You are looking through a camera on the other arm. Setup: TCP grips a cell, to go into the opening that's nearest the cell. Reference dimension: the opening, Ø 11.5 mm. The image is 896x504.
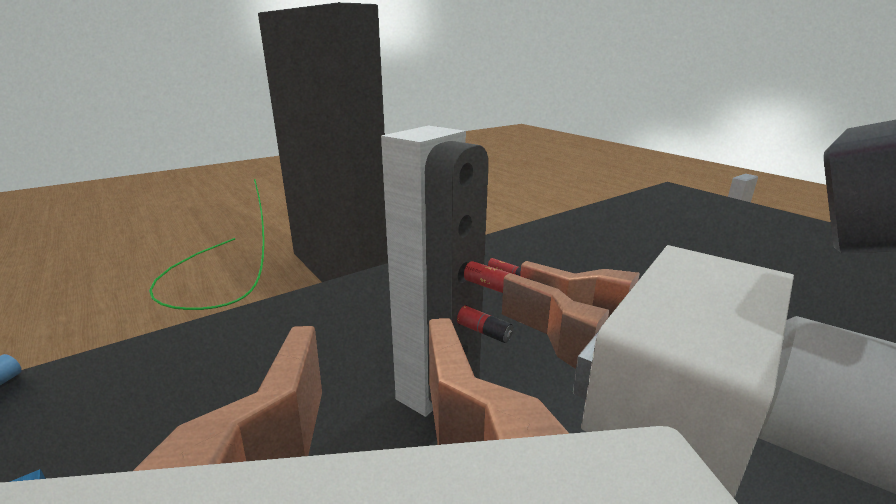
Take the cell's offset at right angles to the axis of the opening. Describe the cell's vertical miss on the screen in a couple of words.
Too far up
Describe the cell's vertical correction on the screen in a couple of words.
Move it down
